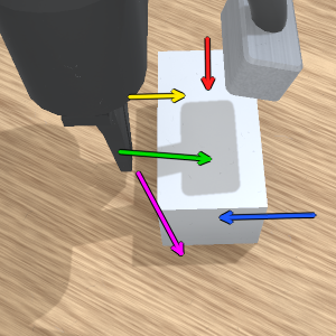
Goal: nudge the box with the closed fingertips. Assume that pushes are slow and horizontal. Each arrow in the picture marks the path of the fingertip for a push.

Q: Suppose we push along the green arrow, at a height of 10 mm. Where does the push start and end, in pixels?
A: From (120, 151) to (208, 159)

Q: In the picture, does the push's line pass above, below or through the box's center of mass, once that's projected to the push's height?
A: Through it

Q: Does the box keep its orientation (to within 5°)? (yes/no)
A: yes
